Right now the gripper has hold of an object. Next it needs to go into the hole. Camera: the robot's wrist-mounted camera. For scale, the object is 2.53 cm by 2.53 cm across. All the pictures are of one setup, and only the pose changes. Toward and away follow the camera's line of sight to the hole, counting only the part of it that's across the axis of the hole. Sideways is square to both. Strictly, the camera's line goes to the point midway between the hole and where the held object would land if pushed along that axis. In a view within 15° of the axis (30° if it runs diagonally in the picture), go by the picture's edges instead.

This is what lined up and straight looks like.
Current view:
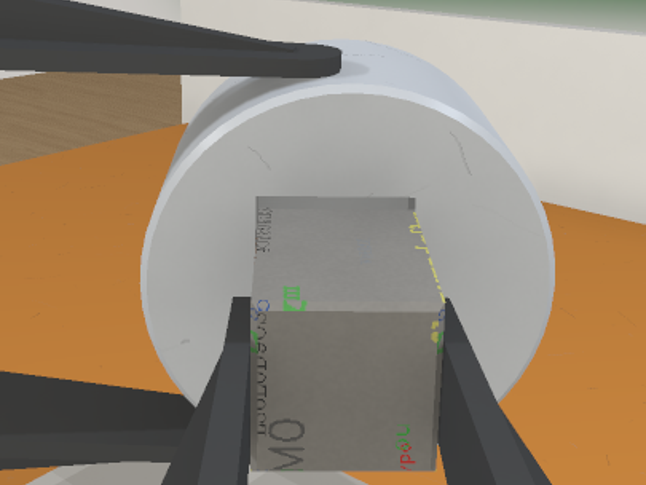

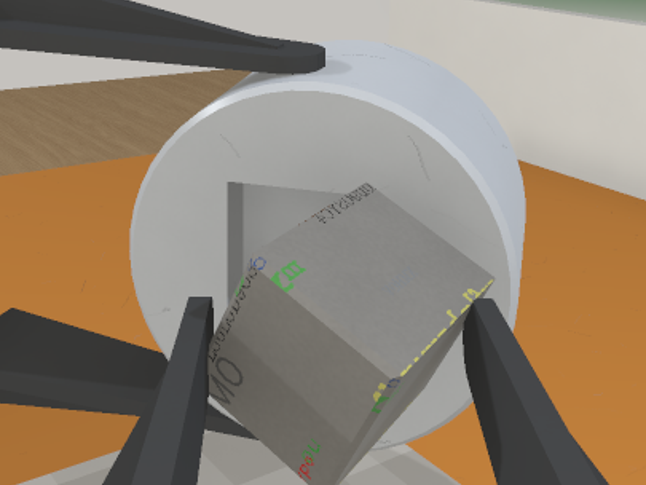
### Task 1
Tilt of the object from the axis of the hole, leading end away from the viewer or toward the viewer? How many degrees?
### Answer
toward, 7°

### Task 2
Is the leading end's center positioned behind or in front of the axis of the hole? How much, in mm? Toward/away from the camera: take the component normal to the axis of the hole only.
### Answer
in front, 8.7 mm
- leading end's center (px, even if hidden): [398, 283]
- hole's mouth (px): [298, 259]
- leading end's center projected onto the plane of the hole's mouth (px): [405, 264]
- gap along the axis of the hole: 7.5 mm

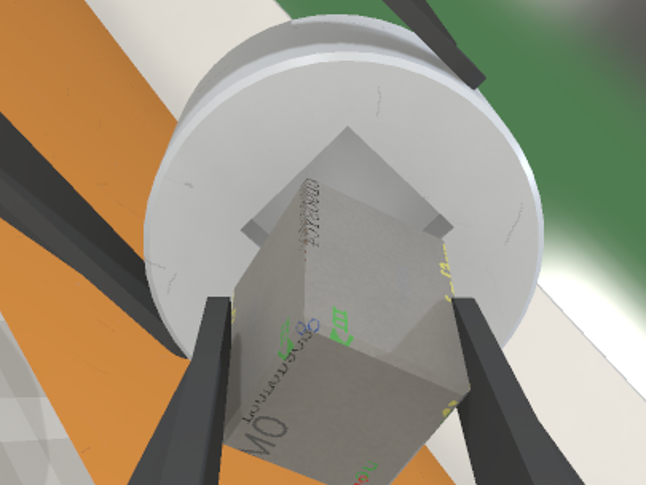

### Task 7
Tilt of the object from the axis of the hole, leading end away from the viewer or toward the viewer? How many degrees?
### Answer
toward, 13°

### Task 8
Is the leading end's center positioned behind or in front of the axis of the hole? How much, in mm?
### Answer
behind, 1.1 mm
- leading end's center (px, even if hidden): [337, 261]
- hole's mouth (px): [347, 228]
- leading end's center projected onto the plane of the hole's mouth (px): [334, 236]
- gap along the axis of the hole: 10.3 mm

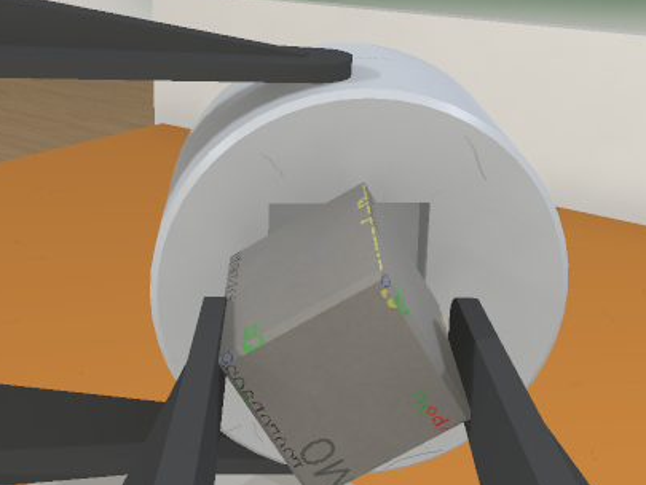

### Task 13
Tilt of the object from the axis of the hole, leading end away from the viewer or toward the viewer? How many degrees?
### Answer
0°

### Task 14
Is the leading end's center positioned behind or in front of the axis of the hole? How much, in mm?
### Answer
in front, 0.7 mm
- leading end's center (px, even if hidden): [335, 278]
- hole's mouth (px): [347, 277]
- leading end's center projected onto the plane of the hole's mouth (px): [334, 276]
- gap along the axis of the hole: 0.7 mm

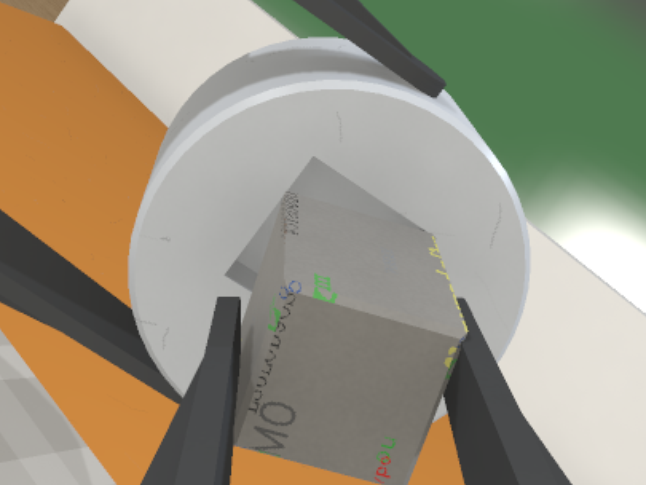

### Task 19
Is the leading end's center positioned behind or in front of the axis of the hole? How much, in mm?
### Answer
behind, 0.4 mm
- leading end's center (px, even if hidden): [335, 278]
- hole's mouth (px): [330, 256]
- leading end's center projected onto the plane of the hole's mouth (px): [332, 258]
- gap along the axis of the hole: 7.8 mm

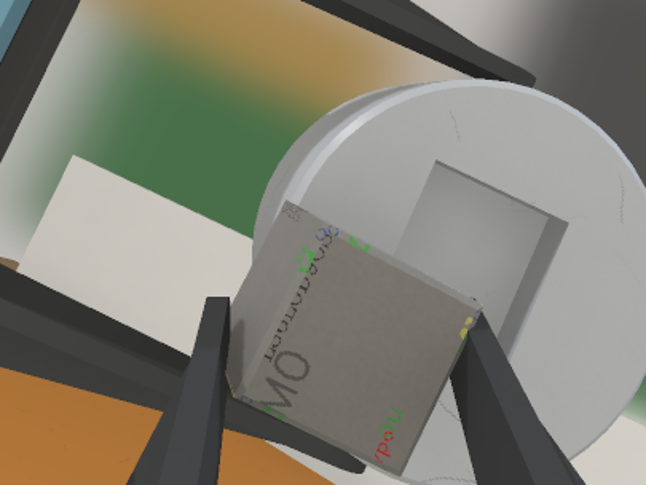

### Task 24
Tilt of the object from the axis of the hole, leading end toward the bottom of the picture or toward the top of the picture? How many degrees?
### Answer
0°

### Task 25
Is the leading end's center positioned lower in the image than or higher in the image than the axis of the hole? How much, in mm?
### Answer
lower, 5.7 mm
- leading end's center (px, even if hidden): [315, 301]
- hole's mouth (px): [472, 262]
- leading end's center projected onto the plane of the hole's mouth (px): [315, 300]
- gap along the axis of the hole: 0.6 mm

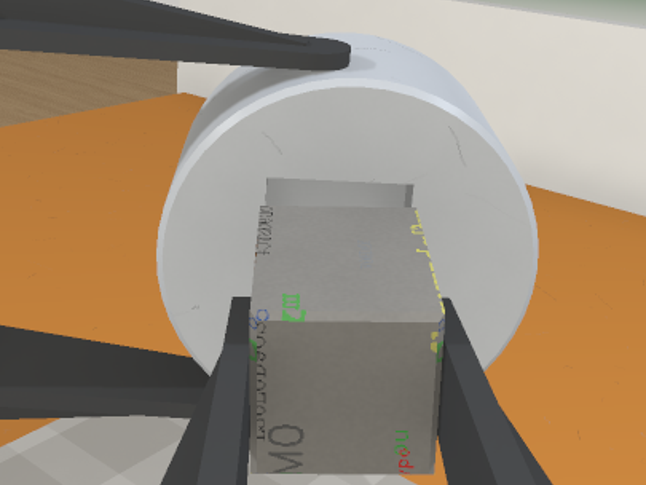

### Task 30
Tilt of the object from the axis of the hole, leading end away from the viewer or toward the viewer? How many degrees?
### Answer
toward, 1°

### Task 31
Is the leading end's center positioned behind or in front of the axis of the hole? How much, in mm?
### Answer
in front, 3.5 mm
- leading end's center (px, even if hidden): [336, 273]
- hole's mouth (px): [335, 248]
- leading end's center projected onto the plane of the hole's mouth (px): [332, 231]
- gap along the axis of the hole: 16.8 mm

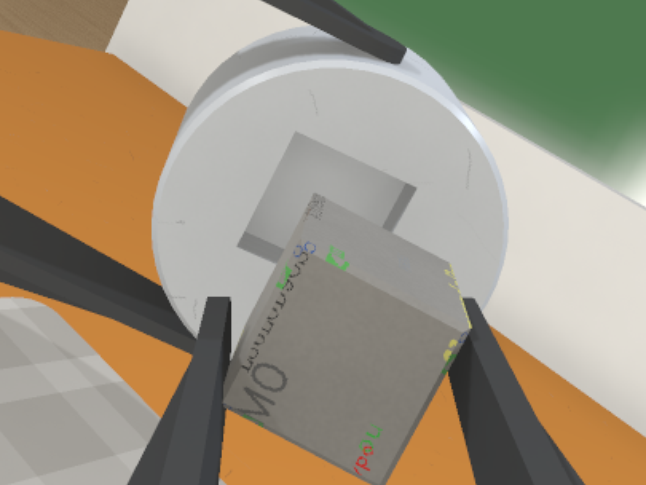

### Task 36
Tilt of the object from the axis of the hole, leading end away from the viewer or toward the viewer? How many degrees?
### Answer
away, 10°

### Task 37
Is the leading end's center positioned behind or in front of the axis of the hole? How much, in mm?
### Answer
behind, 1.5 mm
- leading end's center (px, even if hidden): [347, 292]
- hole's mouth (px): [326, 217]
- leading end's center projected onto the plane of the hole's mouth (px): [338, 223]
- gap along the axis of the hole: 29.8 mm
